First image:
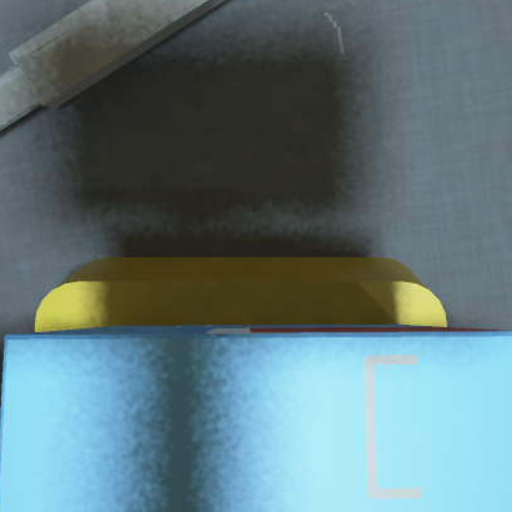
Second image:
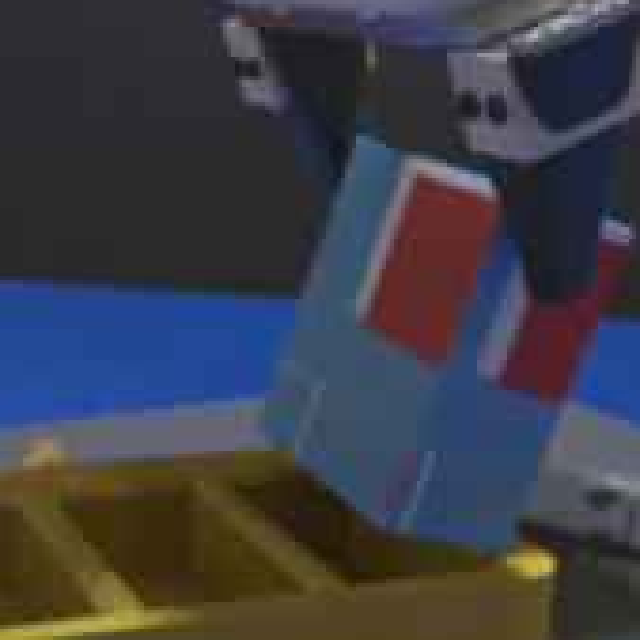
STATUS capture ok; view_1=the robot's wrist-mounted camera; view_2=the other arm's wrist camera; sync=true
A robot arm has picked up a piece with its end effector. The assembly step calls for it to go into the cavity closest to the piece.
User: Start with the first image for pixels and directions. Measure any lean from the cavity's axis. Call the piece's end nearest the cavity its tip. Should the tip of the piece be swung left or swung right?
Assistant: It should be swung right.
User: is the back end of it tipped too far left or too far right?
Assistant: right
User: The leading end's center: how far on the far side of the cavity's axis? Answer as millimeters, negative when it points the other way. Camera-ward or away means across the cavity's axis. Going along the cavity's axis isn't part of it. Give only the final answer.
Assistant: -4.5
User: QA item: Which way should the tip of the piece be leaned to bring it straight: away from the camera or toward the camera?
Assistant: The tip should be leaned 16° toward the camera.
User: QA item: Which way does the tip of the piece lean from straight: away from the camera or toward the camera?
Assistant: The tip leans 16° away from the camera.
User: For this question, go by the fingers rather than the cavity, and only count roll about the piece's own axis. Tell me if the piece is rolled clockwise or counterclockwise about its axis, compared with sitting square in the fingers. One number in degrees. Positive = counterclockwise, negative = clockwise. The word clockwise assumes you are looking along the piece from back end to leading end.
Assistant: 0
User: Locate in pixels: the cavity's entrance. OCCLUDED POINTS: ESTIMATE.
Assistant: (264, 406)
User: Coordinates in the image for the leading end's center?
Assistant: (257, 395)
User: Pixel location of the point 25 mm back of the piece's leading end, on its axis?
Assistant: (260, 413)
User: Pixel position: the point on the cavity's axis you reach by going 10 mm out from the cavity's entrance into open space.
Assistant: (264, 427)
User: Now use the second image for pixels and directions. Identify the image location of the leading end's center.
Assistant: (372, 489)
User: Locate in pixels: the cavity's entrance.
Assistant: (354, 517)
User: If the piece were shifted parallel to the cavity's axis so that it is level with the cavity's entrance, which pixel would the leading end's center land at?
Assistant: (370, 513)
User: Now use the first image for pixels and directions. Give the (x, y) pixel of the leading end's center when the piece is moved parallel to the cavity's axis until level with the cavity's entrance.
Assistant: (257, 386)
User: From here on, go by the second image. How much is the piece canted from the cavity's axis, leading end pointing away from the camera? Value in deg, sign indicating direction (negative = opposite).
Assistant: -6
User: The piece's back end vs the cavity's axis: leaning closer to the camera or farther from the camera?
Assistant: Farther
